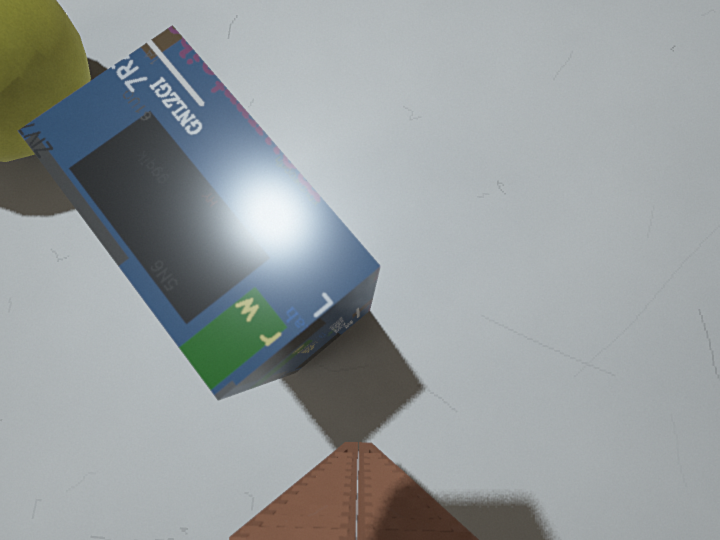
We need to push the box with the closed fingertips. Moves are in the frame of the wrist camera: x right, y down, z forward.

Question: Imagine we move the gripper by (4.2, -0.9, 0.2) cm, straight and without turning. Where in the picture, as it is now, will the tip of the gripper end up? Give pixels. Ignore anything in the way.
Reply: (518, 421)

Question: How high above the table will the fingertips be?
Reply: 4.5 cm

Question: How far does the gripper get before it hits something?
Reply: All the way
